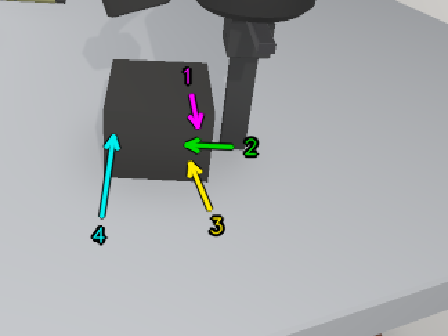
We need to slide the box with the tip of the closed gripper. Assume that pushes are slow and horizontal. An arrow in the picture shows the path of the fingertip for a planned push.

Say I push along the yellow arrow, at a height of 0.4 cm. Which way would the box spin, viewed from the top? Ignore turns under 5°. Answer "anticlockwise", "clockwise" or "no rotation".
anticlockwise
